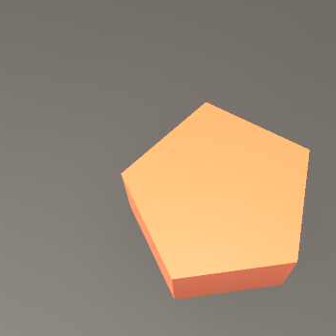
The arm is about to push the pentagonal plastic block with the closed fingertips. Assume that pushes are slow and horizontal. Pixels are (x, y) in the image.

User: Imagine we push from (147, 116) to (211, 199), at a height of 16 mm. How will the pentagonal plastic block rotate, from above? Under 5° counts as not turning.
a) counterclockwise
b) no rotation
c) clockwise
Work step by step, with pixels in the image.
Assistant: In the image, it goes mostly down.
The center of mass is at (218, 207).
The push's line passes through the center of mass.
Pushing down, through the center of mass, slides it with almost no turn.
Answer: b
